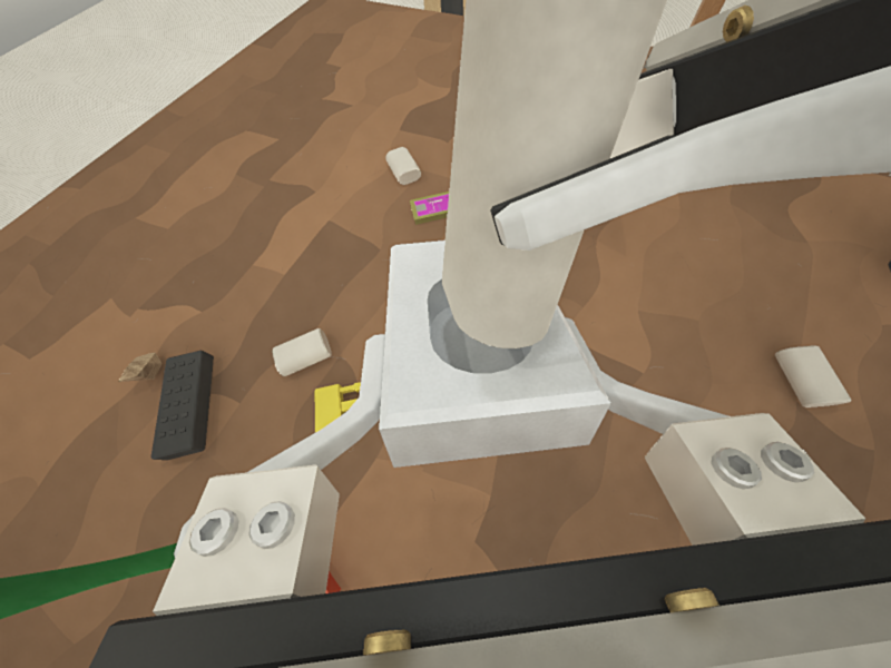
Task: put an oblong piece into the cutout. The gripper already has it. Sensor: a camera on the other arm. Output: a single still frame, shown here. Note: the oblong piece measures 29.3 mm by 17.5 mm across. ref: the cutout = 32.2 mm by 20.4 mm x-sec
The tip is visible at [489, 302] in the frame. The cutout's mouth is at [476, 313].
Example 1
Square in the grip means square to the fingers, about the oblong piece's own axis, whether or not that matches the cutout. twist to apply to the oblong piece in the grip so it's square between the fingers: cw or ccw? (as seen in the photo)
cw

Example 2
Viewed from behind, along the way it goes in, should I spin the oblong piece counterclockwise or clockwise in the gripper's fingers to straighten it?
clockwise

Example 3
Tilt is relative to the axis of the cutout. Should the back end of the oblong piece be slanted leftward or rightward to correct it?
It should be slanted leftward.

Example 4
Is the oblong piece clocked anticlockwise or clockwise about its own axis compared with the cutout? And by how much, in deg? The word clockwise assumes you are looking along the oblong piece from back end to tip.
Anticlockwise, 6 degrees

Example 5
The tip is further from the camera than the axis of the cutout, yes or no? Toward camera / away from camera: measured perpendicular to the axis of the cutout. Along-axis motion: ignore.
No

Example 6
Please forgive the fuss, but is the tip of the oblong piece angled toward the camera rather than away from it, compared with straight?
Yes

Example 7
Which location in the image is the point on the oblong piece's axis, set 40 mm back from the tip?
[544, 36]

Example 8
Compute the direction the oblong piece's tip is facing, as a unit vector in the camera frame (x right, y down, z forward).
[-0.09, 0.78, 0.62]

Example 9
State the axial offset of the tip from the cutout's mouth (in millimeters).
4.0 mm

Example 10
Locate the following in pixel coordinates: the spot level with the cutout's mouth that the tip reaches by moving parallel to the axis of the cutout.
[489, 317]

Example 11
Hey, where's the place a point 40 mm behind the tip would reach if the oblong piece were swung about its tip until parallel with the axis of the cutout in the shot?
[503, 34]
